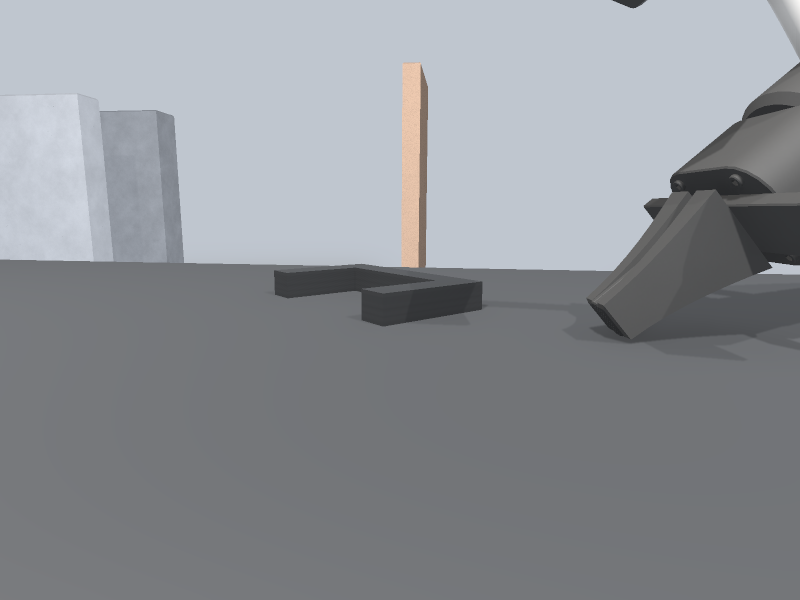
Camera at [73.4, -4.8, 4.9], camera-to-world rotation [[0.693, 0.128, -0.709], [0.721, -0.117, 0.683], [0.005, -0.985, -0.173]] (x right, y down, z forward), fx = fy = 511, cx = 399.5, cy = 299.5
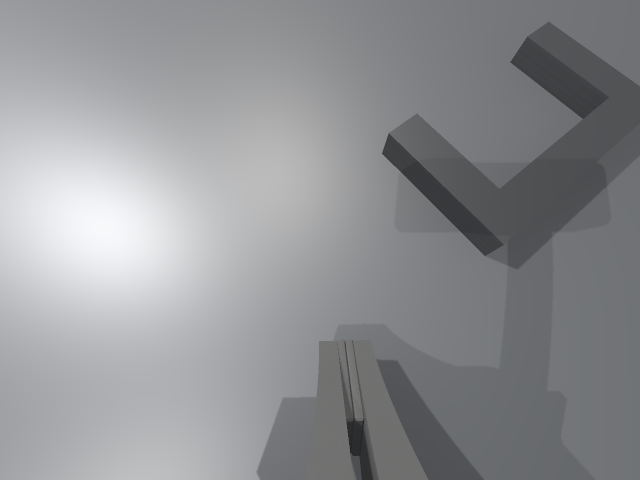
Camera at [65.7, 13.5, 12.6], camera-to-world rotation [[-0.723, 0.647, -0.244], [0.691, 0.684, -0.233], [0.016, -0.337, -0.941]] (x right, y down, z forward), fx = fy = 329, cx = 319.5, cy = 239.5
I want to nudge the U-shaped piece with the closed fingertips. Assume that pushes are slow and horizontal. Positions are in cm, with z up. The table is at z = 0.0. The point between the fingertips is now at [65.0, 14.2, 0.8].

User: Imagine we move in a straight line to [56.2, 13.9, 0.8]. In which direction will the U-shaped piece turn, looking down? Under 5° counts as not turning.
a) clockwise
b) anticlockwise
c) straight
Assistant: c

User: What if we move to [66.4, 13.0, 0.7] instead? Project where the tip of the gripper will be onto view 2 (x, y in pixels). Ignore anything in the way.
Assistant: [288, 360]

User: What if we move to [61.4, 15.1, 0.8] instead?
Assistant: [432, 301]
